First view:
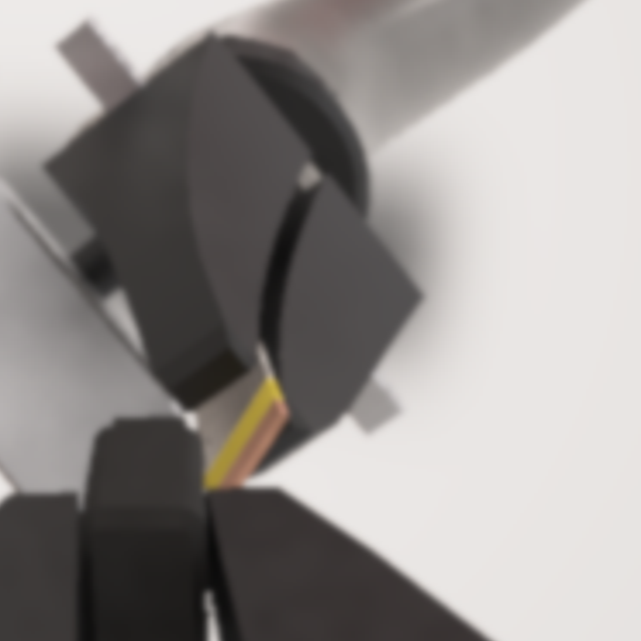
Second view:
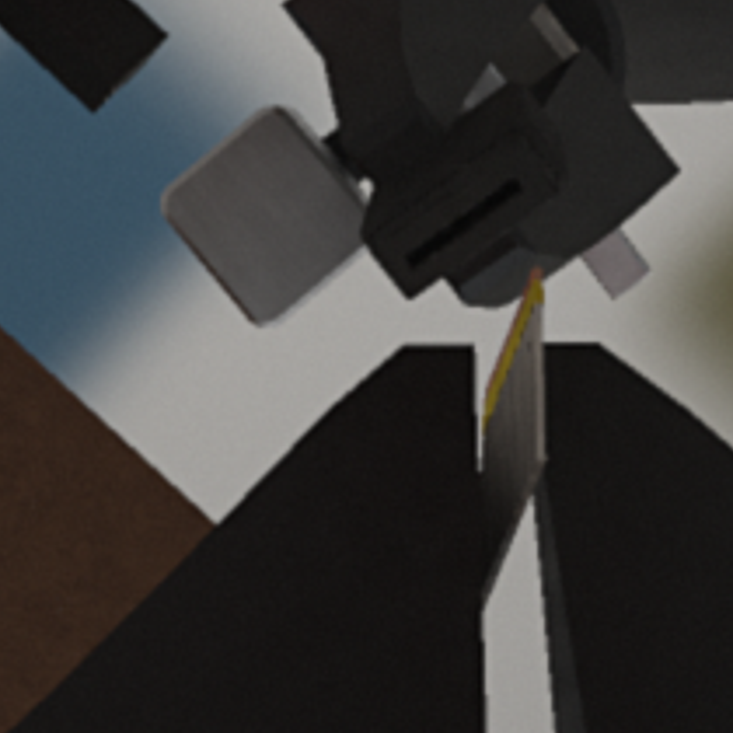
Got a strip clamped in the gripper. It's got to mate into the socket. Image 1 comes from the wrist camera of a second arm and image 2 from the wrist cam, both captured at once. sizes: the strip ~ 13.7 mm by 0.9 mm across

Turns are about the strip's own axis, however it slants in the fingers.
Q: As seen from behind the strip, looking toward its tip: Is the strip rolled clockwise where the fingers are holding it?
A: yes

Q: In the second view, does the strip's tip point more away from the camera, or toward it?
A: away
